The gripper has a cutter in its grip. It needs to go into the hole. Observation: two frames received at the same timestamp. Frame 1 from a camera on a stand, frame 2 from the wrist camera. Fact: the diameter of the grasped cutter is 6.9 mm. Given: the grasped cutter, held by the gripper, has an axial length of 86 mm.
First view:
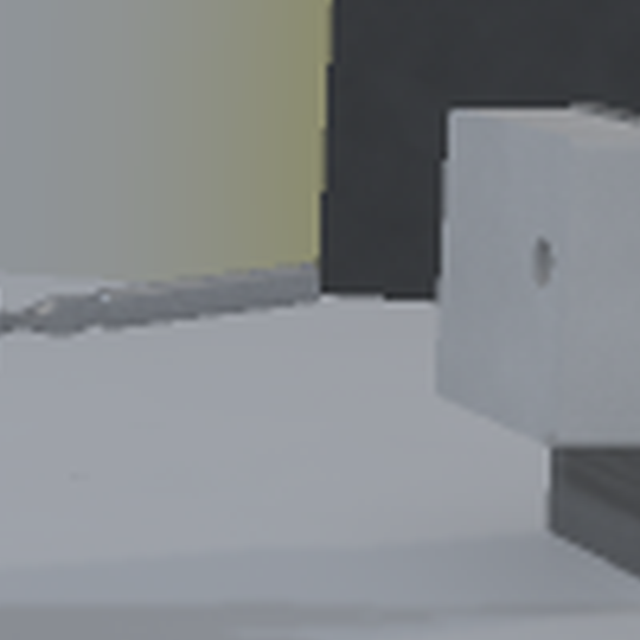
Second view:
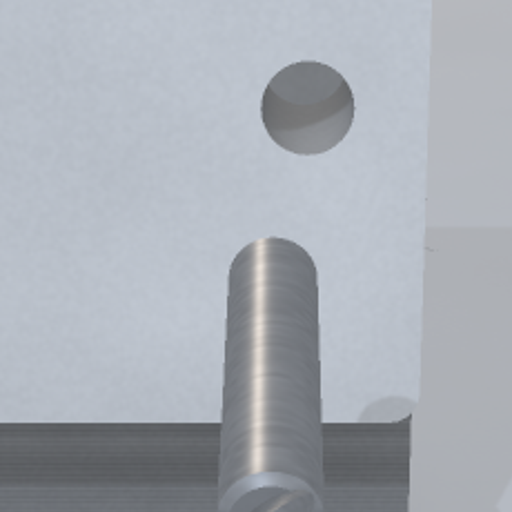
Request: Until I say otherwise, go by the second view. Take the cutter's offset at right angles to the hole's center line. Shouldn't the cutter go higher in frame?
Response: Yes
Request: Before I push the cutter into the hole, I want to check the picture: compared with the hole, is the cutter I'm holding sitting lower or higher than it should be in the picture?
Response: lower
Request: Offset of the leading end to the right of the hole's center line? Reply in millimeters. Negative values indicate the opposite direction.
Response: -3.3
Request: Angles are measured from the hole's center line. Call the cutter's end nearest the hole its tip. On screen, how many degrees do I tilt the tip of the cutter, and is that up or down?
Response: 7°, down
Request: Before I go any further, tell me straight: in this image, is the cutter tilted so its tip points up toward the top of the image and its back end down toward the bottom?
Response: Yes
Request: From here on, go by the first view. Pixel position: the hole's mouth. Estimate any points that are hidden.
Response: (542, 263)
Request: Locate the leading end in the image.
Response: (316, 282)
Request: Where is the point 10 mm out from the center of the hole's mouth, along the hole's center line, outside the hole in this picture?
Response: (489, 262)
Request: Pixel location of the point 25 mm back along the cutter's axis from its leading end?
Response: (176, 300)
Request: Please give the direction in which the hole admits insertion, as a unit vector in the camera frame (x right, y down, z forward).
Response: [0.93, 0.01, 0.35]
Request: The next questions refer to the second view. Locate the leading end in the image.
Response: (273, 275)
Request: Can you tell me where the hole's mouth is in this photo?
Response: (307, 108)
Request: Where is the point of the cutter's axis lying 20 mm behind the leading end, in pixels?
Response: (271, 391)
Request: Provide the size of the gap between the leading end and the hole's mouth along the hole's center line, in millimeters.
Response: 40.3
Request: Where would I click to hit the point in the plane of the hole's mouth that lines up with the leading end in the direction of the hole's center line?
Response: (272, 151)
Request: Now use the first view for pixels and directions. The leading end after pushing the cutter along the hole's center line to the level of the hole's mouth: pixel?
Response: (533, 283)
